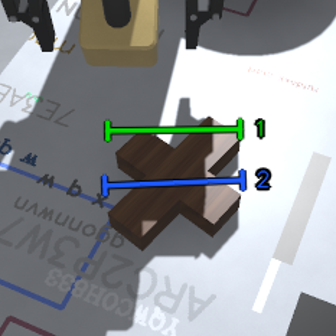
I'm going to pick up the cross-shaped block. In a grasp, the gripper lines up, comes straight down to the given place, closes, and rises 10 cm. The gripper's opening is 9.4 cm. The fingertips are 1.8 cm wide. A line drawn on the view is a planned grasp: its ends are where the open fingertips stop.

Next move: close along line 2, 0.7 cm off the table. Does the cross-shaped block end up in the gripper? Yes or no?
Yes
